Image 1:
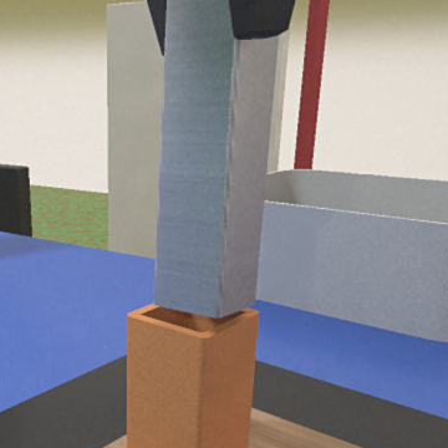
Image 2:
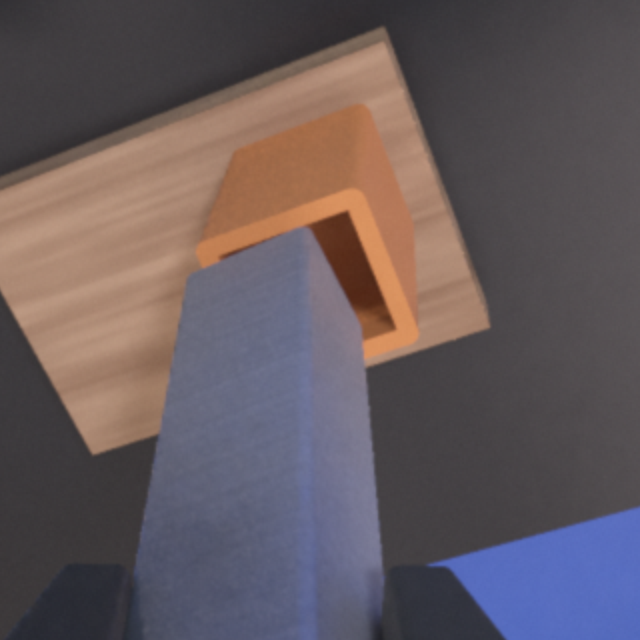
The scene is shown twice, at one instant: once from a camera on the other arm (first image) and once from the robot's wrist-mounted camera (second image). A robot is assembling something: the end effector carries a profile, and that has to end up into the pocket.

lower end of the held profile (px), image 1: (204, 304)
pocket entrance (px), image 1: (193, 313)
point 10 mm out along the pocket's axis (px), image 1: (194, 277)
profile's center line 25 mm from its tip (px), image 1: (210, 208)
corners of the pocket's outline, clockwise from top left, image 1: (139, 314), (184, 296), (246, 311), (202, 333)
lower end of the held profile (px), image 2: (274, 305)
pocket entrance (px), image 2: (308, 293)
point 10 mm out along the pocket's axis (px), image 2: (304, 323)
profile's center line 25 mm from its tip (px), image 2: (271, 401)
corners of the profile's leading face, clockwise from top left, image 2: (182, 277), (307, 223), (364, 333), (244, 381)
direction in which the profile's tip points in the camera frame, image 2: [0.01, -0.52, 0.86]
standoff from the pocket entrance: 4 mm
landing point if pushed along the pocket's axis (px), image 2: (277, 294)
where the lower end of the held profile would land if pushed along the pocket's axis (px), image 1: (203, 318)
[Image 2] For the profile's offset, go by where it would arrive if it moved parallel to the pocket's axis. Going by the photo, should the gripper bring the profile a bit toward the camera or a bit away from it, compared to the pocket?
A bit toward the camera, 1 mm.
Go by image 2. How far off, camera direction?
1 mm too far from the camera.
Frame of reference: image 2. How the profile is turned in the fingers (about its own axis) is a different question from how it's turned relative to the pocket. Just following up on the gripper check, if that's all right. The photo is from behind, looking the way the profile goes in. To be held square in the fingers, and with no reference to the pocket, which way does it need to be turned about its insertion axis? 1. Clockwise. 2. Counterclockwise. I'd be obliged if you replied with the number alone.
1
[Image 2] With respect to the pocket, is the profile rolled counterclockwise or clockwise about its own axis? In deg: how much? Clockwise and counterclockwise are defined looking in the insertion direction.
3° counterclockwise
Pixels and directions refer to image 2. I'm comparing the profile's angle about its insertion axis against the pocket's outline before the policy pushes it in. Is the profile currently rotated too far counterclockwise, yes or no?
Yes.
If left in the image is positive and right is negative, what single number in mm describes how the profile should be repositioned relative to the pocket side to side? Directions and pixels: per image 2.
-5 mm
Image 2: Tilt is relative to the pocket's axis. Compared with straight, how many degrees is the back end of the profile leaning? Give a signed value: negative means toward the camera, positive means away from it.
+3°
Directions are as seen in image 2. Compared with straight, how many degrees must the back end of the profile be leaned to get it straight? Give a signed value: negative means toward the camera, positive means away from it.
-3°
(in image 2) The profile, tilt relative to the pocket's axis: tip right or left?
left
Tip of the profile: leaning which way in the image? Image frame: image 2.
Left
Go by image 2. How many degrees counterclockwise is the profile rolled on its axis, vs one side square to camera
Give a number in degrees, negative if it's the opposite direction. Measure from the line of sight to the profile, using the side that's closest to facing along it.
+28
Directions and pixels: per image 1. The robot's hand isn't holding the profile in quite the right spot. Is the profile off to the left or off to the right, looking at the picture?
It's off to the right.
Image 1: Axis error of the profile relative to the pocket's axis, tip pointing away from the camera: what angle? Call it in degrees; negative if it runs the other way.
-5
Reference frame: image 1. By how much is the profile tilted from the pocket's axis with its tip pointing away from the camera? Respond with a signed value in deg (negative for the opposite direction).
-5
